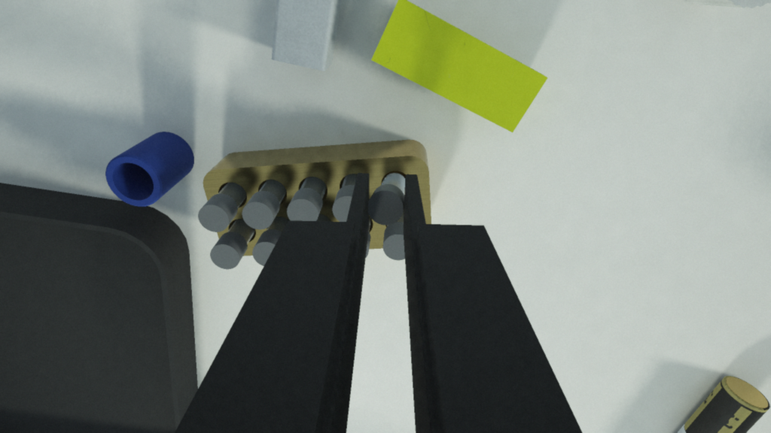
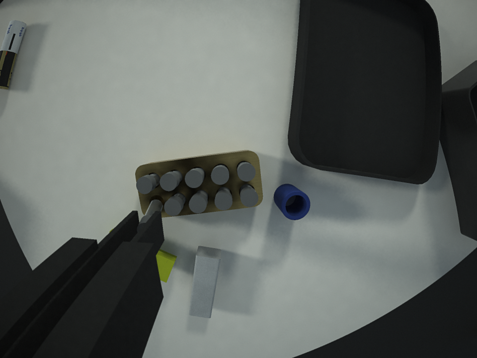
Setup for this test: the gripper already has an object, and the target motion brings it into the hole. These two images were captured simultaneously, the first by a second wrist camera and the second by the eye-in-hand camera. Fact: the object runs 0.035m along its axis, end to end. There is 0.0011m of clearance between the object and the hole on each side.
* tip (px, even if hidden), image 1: [394, 184]
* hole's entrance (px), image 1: [395, 184]
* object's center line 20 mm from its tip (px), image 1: [390, 196]
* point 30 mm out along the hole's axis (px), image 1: [393, 221]
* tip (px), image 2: [156, 204]
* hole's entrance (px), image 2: [156, 202]
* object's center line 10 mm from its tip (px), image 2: [153, 211]
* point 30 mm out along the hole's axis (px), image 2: [143, 214]
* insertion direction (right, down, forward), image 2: [-0.05, -0.16, 0.99]
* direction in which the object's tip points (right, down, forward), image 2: [-0.12, -0.35, 0.93]
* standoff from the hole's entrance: 2 mm
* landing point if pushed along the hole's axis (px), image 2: [157, 204]
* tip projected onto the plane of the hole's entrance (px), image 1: [395, 182]
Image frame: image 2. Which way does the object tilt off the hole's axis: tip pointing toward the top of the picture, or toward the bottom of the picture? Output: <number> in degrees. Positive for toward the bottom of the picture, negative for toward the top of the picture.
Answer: -11.3
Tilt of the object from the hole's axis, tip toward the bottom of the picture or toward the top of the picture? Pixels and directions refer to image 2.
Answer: up
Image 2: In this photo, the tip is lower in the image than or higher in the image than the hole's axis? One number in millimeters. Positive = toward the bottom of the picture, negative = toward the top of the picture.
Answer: +1
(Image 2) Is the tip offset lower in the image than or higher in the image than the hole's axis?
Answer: lower
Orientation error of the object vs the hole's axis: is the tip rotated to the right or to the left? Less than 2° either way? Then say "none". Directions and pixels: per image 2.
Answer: left
